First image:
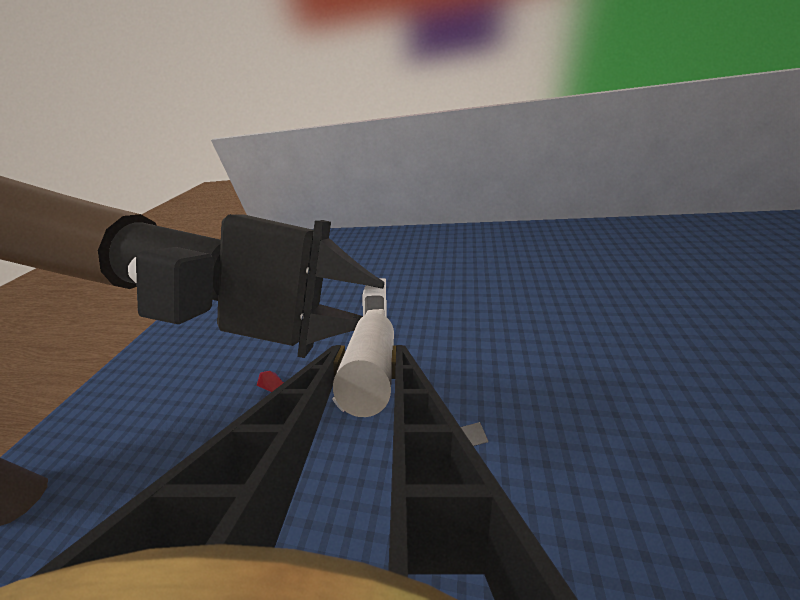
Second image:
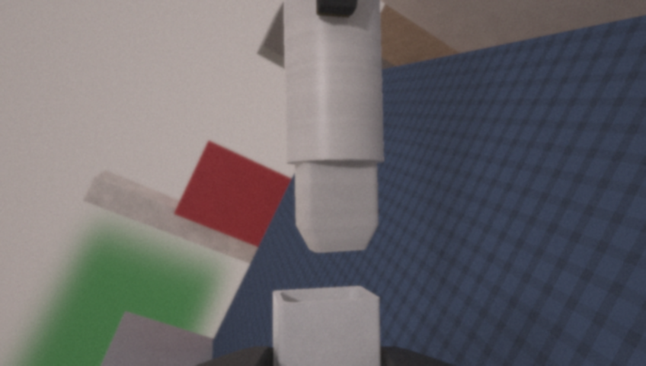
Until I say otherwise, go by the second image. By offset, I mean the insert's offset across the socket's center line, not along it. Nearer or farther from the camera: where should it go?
nearer
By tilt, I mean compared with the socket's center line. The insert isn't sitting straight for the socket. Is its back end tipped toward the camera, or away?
Toward
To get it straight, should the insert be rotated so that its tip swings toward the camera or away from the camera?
Toward the camera
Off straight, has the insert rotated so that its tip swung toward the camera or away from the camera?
Away from the camera
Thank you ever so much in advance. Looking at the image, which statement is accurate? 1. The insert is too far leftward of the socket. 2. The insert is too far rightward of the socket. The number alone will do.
2
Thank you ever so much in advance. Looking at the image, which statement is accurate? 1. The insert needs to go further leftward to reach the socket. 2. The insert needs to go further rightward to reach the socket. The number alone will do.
1
